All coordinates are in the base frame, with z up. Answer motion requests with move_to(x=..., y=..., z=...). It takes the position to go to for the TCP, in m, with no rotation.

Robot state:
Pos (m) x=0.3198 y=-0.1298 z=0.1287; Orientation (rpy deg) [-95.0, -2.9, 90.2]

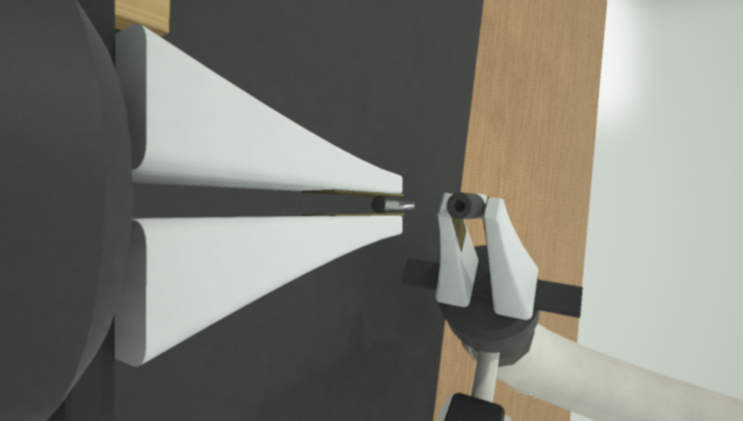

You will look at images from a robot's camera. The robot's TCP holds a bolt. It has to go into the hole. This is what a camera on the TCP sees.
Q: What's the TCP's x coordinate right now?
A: 0.3198 m
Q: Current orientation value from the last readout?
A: [-95.0, -2.9, 90.2]
